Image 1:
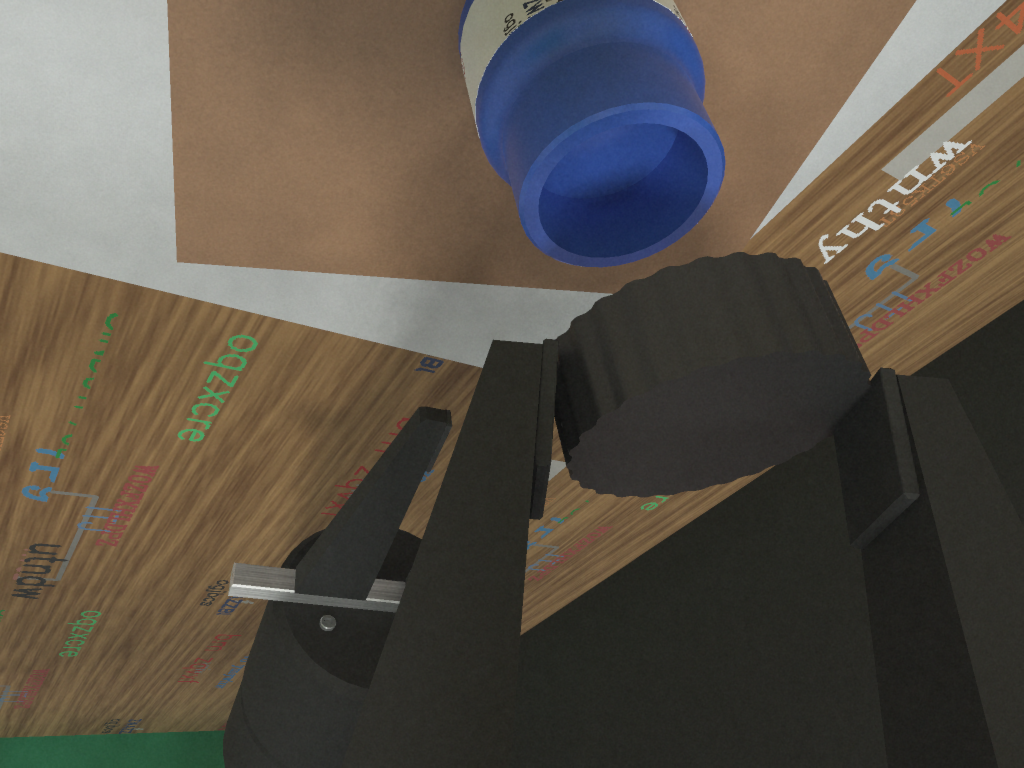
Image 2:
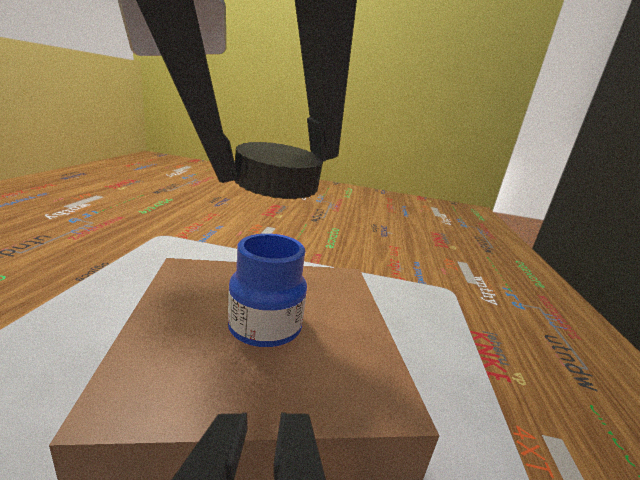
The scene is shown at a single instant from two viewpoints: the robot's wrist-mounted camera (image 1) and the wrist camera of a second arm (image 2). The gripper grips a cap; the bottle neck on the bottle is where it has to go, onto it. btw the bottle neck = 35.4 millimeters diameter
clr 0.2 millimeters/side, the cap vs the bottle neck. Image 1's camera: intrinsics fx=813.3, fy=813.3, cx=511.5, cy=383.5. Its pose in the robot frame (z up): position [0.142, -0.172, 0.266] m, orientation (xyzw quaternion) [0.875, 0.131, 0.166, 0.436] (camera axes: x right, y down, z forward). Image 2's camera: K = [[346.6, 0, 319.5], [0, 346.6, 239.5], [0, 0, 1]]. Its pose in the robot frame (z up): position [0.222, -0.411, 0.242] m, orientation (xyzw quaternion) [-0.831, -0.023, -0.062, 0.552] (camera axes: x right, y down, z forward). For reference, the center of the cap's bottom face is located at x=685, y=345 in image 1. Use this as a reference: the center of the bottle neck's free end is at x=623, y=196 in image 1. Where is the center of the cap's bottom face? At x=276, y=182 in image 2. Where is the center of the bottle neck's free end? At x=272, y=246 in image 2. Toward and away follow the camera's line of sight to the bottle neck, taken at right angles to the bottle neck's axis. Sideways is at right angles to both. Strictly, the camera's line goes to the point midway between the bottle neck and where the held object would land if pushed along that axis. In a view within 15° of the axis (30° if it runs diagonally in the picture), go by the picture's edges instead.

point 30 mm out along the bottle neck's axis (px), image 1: x=675, y=334
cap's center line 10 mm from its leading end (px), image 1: x=706, y=406
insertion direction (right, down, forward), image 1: [-0.18, -0.81, 0.57]
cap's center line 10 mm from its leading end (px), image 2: x=279, y=162
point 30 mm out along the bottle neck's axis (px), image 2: x=276, y=190
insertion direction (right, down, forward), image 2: [-0.13, 0.91, 0.38]
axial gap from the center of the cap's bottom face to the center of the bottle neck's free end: 33.4 mm
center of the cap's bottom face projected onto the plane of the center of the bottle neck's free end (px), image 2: x=271, y=244
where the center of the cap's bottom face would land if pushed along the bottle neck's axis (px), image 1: x=625, y=188
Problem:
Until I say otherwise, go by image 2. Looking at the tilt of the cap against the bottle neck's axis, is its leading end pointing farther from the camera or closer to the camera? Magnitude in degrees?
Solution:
5° farther
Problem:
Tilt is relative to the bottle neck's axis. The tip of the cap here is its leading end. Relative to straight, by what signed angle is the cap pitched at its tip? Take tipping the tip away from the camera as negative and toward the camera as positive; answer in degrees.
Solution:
-5°
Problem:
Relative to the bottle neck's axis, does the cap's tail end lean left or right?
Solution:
right
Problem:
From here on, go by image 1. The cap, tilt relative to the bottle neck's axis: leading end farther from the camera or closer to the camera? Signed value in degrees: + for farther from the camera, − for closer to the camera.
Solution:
-5
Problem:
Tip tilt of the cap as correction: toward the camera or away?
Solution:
As correction, the tip should be tilted 5° away from the camera.
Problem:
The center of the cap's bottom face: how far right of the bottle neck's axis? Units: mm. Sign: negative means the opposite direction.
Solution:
0.8
